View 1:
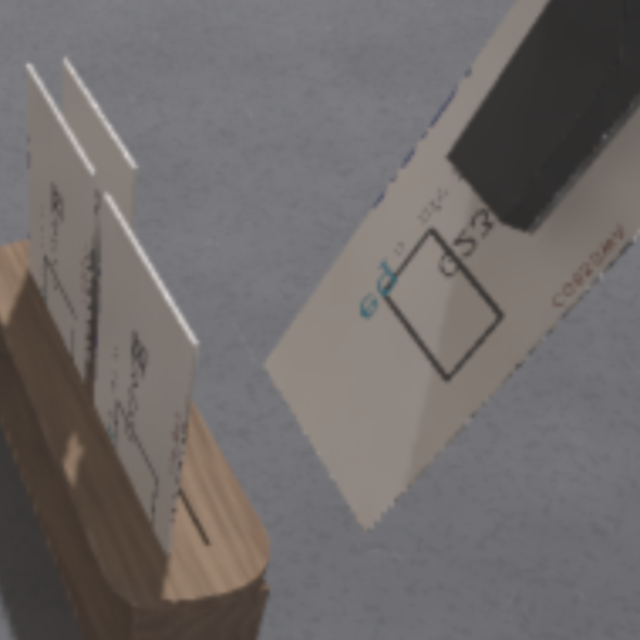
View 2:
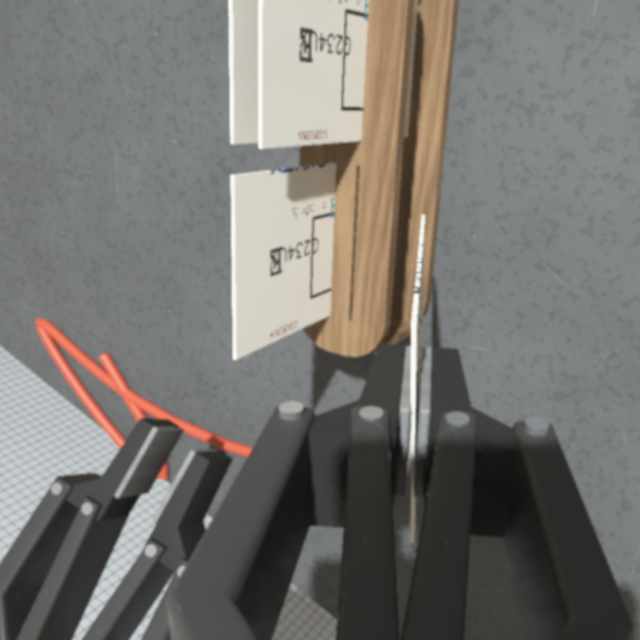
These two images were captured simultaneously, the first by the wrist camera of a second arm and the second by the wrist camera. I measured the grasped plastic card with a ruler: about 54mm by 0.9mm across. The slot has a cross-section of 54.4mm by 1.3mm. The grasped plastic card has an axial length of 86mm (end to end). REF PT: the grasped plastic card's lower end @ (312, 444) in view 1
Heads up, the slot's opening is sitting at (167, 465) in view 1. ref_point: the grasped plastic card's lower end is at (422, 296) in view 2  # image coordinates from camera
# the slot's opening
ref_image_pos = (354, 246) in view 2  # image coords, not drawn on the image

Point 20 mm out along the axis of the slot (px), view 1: (175, 393)
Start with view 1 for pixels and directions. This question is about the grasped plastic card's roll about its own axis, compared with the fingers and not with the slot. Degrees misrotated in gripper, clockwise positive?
-3°
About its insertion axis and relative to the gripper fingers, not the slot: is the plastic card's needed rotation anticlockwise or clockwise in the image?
clockwise
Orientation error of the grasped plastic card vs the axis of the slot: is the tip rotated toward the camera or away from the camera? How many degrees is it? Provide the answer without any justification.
9 degrees toward
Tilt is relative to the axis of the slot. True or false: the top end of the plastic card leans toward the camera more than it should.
False
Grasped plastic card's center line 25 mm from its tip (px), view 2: (420, 327)
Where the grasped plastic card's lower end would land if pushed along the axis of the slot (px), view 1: (305, 469)
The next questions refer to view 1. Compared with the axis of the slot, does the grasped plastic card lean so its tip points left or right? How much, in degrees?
23 degrees left
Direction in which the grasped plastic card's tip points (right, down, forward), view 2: [0.01, -0.42, 0.91]
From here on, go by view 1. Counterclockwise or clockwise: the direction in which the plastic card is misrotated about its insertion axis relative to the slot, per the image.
counterclockwise
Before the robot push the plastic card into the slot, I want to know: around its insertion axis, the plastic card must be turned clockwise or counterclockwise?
Clockwise
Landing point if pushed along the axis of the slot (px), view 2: (431, 291)
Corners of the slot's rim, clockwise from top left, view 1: (129, 397), (134, 396), (209, 542), (204, 543)
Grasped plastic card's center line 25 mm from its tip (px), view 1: (384, 353)
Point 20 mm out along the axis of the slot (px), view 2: (322, 257)
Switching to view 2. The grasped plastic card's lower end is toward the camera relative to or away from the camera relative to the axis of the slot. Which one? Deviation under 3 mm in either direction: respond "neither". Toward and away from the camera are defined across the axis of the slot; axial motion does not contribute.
Toward
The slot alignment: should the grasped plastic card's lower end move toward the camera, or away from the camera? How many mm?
20.8 mm away
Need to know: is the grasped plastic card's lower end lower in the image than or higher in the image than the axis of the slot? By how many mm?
24.1 mm lower
